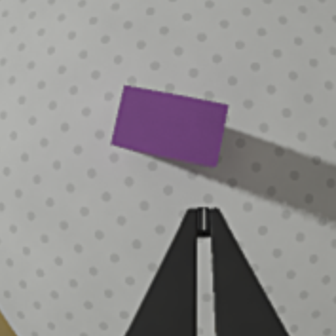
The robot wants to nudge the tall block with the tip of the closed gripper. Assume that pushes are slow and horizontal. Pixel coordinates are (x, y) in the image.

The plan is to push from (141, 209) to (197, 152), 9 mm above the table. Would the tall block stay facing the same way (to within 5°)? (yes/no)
no
